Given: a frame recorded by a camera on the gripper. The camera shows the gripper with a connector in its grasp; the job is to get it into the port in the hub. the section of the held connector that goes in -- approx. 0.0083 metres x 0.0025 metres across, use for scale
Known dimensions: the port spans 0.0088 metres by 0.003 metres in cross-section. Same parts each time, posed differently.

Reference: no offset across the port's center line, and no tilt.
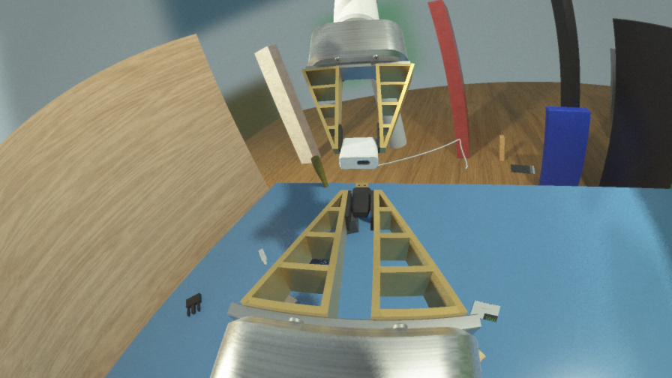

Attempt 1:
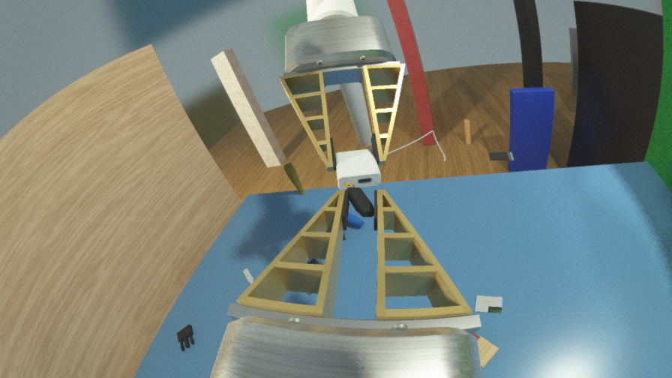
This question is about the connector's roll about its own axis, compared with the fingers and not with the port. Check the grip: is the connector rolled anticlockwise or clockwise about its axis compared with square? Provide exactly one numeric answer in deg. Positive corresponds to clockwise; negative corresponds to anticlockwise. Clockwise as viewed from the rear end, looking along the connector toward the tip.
29.4
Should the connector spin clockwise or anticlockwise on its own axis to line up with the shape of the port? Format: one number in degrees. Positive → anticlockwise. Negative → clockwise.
27.9
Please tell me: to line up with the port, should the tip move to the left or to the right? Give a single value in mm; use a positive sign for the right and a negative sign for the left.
11.0
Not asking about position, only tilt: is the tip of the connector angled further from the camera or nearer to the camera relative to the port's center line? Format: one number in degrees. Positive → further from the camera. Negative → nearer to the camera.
-5.5
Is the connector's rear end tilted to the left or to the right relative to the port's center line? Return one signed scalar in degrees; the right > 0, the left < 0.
18.1
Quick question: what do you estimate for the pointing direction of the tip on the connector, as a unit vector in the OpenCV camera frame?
[-0.38, -0.61, 0.70]

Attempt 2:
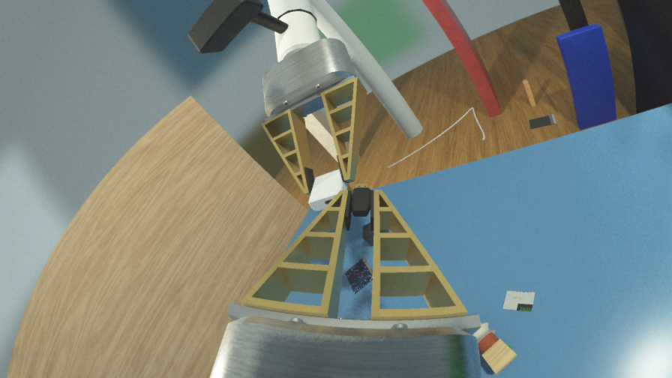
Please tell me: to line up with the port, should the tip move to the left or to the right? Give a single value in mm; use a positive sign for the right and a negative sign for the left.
-20.7
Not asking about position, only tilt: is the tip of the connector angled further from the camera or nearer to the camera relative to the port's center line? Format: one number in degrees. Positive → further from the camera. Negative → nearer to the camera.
6.6
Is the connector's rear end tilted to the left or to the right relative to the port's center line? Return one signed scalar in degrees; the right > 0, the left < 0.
-1.8
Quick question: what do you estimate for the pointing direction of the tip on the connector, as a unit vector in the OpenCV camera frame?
[0.13, -0.56, 0.82]

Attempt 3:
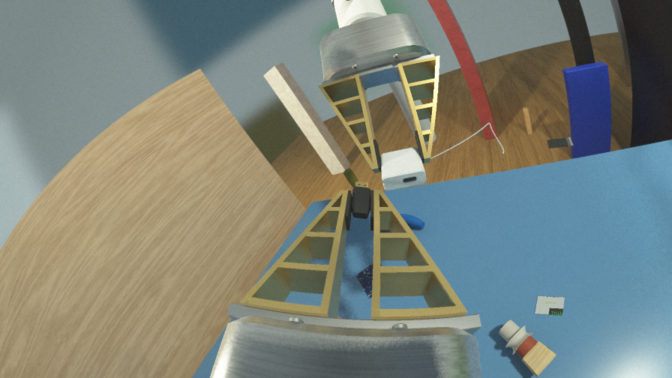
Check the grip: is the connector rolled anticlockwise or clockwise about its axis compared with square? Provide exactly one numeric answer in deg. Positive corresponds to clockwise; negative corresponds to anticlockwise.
10.5
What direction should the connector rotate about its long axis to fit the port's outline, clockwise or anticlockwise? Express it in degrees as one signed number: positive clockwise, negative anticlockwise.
-23.6
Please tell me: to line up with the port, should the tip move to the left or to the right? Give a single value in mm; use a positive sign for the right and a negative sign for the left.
31.0
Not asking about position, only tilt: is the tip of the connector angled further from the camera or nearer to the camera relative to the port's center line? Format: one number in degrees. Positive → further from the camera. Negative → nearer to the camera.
-2.0
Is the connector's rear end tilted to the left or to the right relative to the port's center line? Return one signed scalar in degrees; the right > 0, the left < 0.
0.2
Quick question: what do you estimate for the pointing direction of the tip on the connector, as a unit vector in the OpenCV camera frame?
[0.11, -0.65, 0.76]
